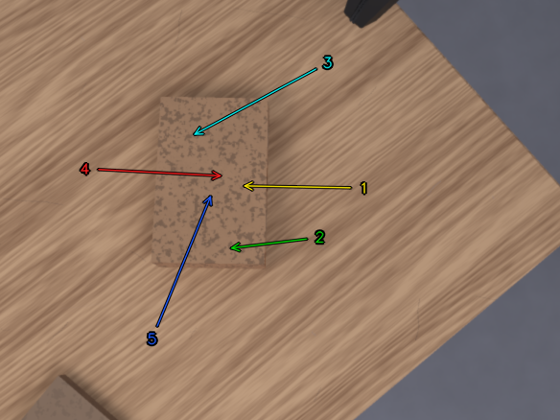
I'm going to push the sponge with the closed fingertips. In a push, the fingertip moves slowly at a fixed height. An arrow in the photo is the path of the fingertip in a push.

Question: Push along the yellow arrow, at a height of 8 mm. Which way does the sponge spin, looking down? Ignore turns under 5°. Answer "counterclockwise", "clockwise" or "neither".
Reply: neither
